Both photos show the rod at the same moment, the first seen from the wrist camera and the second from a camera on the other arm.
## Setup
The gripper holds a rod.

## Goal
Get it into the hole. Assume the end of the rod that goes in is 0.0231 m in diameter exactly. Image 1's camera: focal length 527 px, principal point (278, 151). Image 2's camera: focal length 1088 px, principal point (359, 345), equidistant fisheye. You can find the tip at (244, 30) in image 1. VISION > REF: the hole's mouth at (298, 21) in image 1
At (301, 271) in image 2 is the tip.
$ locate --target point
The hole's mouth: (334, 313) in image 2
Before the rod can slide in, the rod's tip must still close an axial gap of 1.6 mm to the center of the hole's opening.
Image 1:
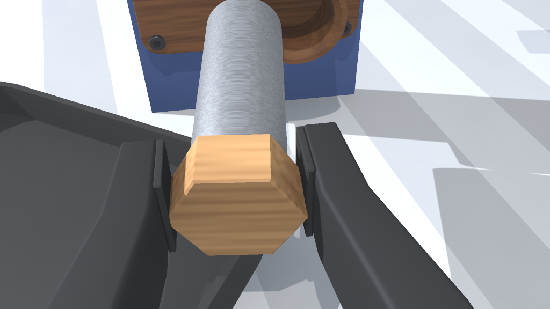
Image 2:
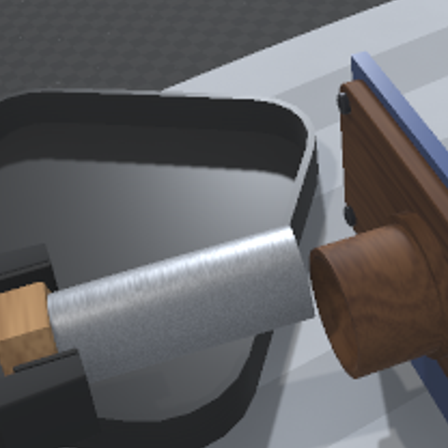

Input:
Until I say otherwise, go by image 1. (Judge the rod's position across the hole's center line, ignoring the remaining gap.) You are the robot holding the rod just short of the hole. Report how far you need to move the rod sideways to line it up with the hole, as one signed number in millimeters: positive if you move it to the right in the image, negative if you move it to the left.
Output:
+17.0 mm

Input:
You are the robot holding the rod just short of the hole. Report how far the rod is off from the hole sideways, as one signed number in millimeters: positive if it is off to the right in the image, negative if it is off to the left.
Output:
-17.0 mm

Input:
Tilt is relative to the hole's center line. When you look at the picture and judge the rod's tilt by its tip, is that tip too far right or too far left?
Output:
The tip is too far right.

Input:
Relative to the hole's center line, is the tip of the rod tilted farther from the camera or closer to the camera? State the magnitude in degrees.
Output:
3 deg closer
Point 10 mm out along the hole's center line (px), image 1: (303, 37)
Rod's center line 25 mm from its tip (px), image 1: (242, 81)
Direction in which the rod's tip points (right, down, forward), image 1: [-0.02, -0.72, 0.70]
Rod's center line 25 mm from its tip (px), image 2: (199, 300)
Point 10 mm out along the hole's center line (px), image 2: (293, 327)
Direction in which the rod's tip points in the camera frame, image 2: [0.95, -0.28, 0.12]
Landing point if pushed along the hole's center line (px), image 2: (307, 269)
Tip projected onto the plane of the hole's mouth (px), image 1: (243, 28)

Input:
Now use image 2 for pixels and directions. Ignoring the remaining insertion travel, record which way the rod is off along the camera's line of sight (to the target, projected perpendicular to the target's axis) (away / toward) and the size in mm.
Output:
Away, 12.4 mm

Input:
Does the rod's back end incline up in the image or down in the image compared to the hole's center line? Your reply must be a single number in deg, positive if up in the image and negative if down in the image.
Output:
2

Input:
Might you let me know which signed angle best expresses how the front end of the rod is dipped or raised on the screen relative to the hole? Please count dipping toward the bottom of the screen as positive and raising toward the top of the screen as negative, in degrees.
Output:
+2°
